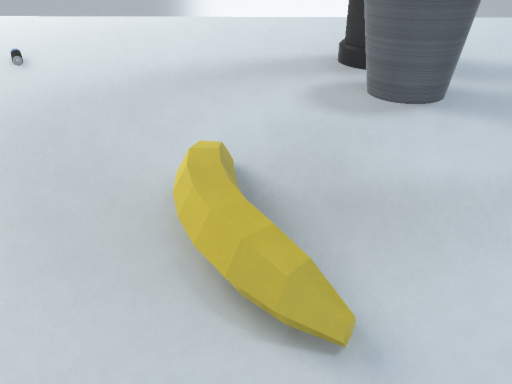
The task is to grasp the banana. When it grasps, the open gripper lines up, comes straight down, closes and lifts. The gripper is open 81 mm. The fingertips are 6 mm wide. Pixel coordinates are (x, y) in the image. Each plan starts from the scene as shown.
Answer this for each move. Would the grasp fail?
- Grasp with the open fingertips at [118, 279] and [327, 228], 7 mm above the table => No.
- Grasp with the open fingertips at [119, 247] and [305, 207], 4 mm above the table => No.
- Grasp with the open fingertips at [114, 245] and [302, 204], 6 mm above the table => No.
